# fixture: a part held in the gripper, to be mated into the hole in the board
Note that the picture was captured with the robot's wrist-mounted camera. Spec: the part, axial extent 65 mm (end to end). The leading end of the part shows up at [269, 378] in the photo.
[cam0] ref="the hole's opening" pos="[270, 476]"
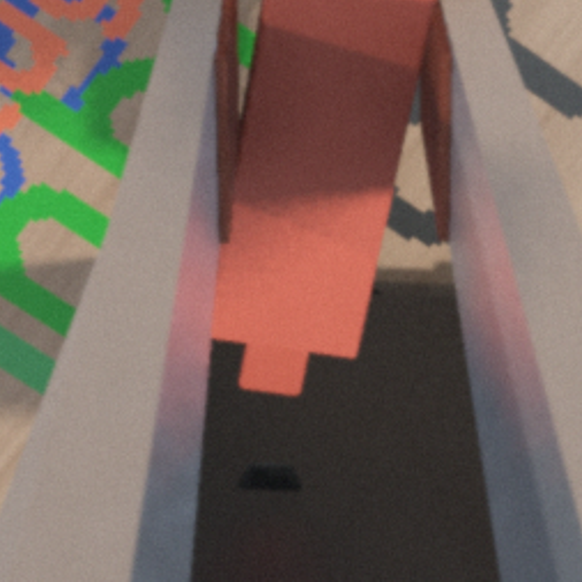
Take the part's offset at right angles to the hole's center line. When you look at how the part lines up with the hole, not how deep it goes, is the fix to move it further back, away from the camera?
No

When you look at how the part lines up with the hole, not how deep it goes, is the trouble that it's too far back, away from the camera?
Yes

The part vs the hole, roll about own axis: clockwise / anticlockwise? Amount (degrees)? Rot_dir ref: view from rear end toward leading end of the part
anticlockwise, 2°

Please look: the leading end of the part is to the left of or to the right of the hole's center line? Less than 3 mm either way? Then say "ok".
ok

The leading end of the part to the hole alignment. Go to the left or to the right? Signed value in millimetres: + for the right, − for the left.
0

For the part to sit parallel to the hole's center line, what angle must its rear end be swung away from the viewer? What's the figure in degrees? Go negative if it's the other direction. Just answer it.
7

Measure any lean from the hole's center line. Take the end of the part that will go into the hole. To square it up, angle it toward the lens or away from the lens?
Toward the lens

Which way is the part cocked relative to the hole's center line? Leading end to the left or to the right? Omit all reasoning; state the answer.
left
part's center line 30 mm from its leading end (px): [326, 96]
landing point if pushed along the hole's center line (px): [267, 454]
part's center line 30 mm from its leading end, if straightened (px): [278, 71]
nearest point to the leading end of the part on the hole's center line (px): [272, 399]
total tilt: 11°
